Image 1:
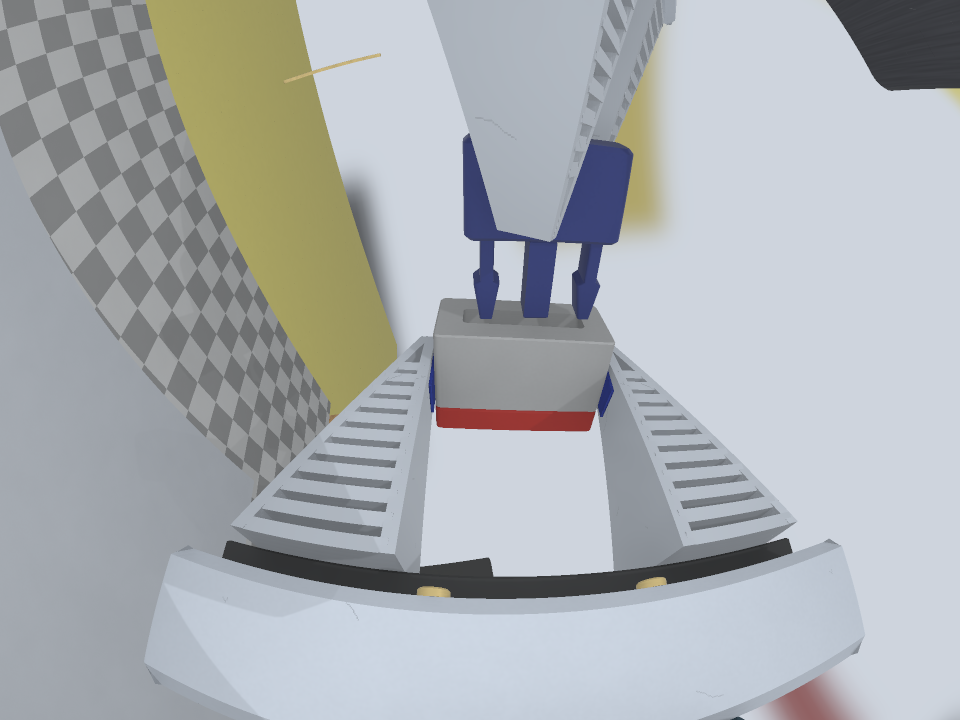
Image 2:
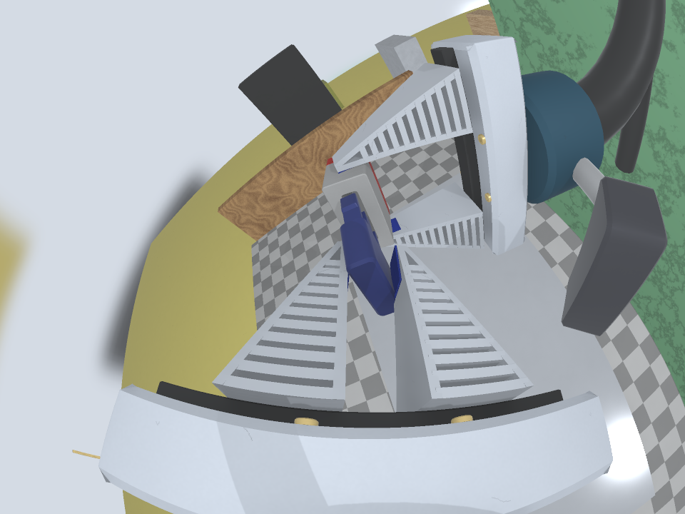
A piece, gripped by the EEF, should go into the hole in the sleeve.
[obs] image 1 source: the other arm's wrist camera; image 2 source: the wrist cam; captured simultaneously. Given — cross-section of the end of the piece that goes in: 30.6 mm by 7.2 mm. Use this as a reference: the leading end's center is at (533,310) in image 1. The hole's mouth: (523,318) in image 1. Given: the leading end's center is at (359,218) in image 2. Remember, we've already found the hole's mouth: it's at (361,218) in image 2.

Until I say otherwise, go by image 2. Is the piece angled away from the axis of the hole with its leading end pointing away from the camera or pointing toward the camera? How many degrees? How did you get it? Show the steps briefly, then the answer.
If it were straight, the piece would be seen about 38° from end-on
It's seen about 38° from end-on
Its rear end leans 38 - 38 = 0°
Final answer: 0 deg

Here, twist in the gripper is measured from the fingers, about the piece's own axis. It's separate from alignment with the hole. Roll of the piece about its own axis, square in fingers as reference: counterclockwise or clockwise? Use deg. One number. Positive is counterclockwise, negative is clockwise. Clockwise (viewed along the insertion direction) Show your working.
Across its leading end, its midline runs from (352,221) to (366,215)
Square in the fingers, that would run from (351,218) to (367,218)
So it's rolled about 28° counterclockwise
Final answer: 28

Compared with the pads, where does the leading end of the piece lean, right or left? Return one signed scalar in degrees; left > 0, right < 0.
8

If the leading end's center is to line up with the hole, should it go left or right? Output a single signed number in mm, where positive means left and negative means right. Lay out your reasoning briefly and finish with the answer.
Leading end at (359,218), hole at (361,218)
Gap along the axis ≈ 2.2 mm
Pushed straight in, it lands at (359,215)
Its miss has a component of 1.7 px left
Scale that way ≈ 2.12 px/mm
Offset = 1.7 / 2.12 = 0.8 mm
Final answer: -0.8

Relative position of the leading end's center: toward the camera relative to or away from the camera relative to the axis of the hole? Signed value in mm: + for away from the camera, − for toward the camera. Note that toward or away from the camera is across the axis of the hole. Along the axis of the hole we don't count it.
-2.2

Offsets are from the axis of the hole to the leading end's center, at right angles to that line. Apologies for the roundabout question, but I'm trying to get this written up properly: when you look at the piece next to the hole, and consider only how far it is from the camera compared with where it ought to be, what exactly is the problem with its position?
It's too close to the camera

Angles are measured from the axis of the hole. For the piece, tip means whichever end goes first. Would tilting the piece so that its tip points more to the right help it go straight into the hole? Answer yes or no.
yes

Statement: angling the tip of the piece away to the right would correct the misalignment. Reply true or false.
true

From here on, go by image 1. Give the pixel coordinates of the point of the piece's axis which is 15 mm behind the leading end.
(539,258)

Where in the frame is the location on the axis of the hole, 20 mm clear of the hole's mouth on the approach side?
(531,243)

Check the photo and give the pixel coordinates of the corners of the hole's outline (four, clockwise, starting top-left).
(463,308), (579,314), (585,328), (462,322)

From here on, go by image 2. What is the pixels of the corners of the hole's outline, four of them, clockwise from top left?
(340,195), (356,190), (378,239), (364,243)

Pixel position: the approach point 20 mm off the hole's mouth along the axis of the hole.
(361,248)

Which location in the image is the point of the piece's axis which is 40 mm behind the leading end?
(376,285)

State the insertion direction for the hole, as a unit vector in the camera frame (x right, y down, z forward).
[0.04, -0.72, 0.69]

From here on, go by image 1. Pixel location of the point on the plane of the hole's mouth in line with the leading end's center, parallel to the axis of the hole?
(532,318)
